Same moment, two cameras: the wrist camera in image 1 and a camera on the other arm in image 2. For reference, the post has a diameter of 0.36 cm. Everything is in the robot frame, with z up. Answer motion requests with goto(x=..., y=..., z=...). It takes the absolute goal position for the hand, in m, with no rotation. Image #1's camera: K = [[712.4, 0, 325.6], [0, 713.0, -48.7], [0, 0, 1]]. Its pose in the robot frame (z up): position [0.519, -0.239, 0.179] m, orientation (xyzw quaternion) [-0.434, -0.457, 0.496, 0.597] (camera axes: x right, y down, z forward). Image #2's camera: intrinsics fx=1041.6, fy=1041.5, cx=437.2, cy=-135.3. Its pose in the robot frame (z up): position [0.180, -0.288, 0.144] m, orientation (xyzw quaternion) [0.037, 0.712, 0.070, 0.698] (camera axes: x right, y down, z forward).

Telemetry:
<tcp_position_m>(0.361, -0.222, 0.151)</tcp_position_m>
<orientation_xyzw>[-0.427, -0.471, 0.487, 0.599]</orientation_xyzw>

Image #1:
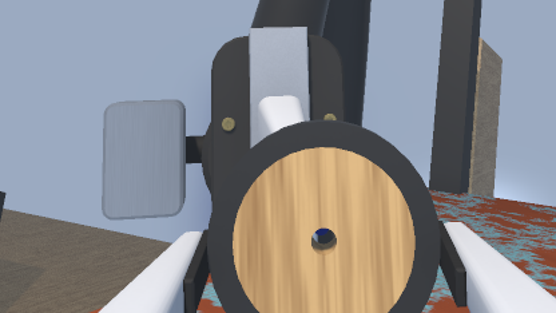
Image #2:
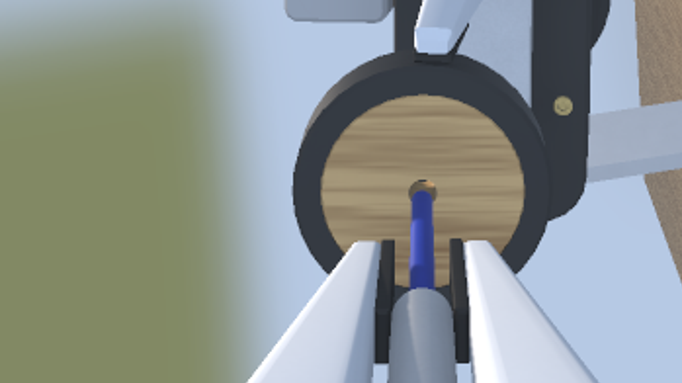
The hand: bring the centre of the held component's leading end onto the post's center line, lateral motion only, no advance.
goto(x=0.361, y=-0.222, z=0.151)

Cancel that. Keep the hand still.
goto(x=0.361, y=-0.222, z=0.151)
